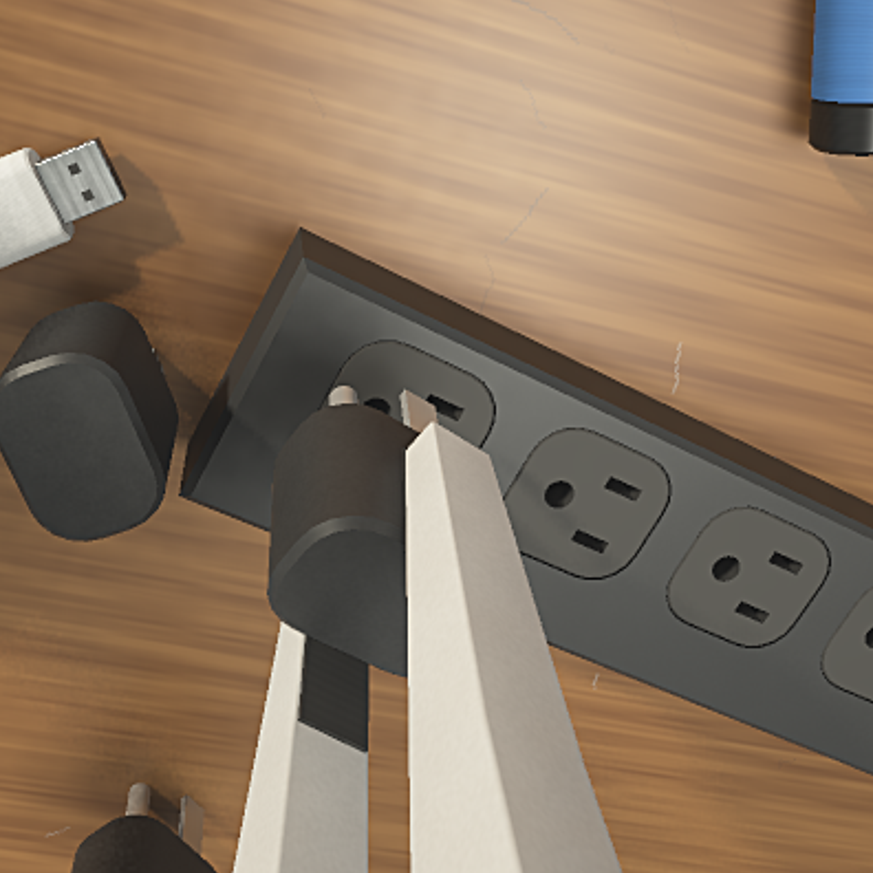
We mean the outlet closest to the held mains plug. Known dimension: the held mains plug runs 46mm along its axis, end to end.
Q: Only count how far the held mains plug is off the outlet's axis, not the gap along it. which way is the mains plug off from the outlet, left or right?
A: left
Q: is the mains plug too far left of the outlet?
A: yes
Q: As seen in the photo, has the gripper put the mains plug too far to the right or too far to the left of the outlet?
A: It has put it too far to the left.
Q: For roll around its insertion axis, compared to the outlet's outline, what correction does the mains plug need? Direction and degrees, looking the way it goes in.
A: Counterclockwise 7°
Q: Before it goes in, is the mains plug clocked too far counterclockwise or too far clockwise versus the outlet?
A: clockwise
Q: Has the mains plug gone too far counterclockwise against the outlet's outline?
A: No
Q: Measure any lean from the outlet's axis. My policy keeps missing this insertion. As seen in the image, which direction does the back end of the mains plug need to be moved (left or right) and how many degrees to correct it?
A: Right, 5 degrees
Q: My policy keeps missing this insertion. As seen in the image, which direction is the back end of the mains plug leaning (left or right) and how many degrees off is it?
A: Left, 5 degrees
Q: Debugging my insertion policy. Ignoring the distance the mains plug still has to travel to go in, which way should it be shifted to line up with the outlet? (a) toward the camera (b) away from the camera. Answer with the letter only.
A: b
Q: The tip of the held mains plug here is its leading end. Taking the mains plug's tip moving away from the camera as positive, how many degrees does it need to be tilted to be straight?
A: 10°
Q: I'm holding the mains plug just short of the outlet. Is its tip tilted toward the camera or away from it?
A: Toward the camera.
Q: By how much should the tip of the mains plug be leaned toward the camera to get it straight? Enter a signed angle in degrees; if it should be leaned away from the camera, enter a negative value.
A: -10°
